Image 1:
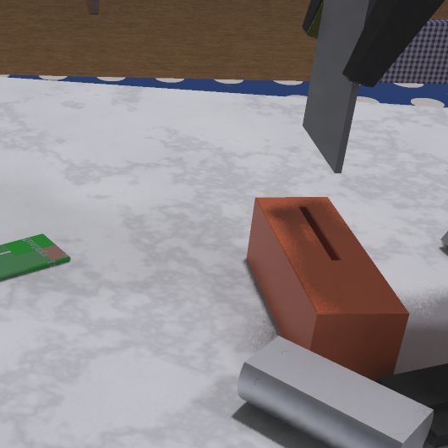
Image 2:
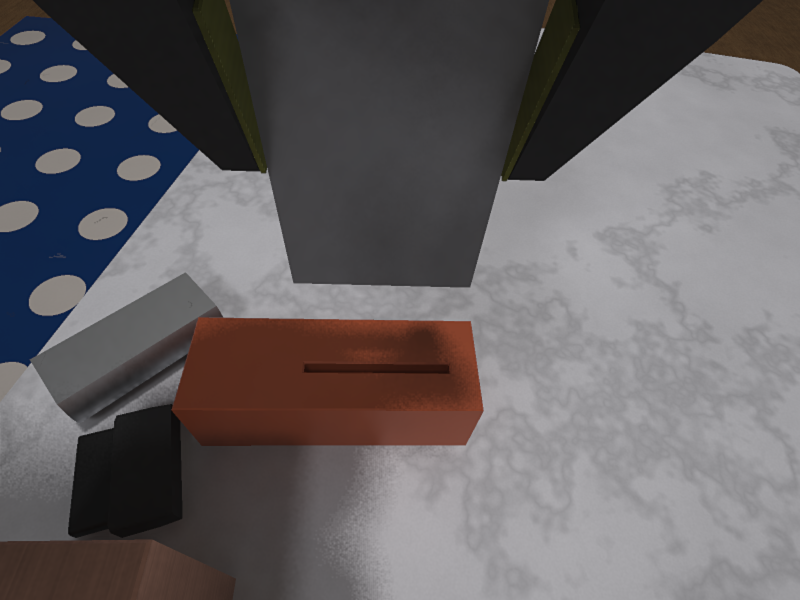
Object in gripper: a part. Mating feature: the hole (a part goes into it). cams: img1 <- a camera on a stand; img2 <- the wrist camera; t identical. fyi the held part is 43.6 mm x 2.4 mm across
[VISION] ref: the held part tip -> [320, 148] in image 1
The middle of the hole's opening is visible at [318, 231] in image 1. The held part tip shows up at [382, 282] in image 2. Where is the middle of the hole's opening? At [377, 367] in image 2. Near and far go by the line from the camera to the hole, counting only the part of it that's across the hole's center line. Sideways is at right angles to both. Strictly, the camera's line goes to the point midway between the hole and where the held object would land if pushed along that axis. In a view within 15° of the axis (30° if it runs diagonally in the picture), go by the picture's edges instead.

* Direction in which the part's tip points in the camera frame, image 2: [-0.04, 0.60, 0.80]
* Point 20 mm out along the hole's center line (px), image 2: [379, 332]
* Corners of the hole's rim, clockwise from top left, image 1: [299, 206], [306, 206], [340, 259], [332, 259]
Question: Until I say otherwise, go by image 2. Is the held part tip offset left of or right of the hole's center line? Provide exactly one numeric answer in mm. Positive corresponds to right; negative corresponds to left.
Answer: 0.2
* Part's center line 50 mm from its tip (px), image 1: [345, 15]
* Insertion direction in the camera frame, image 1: [0.00, 0.86, 0.50]
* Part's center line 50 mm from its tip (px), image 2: [387, 86]
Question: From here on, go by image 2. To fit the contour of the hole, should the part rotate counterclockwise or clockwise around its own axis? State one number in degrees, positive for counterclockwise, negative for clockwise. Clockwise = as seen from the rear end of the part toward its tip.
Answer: 1
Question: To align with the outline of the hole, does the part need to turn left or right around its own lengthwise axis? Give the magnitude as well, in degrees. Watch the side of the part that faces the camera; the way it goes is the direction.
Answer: Right, 1°
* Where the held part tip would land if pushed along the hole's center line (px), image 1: [305, 230]
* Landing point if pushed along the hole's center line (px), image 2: [378, 353]
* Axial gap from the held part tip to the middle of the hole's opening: 35.3 mm
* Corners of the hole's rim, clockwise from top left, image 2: [304, 362], [448, 363], [449, 372], [303, 371]
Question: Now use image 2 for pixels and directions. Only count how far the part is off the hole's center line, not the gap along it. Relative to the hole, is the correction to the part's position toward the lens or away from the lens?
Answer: Toward the lens
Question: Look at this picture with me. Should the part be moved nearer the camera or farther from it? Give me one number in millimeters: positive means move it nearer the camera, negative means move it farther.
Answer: +4.9 mm
